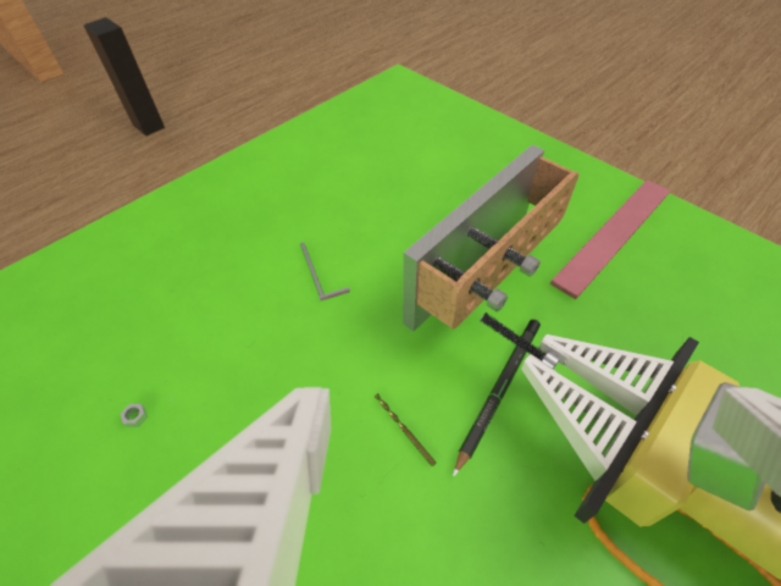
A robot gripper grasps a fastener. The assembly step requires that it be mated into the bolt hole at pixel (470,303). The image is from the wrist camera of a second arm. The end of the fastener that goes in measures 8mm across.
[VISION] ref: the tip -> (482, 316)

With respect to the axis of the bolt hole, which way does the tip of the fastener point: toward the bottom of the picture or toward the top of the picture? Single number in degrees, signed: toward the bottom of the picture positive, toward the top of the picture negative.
-1
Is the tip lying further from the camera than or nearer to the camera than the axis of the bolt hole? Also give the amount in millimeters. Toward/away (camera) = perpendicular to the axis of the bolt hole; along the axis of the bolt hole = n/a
Can't tell exactly from this view: probably between 13 mm nearer and 1 mm nearer. A closer look or another angle would help.
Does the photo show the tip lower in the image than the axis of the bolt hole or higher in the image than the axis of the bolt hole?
lower
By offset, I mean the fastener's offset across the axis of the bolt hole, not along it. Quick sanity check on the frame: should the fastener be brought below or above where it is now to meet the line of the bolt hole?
Above
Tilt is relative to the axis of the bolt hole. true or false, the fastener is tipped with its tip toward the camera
true
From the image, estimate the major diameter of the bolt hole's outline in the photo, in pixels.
15 px
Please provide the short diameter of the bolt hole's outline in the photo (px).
4 px
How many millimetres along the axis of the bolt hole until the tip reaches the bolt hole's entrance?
13 mm
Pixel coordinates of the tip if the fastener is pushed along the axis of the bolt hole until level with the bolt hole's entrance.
(466, 305)
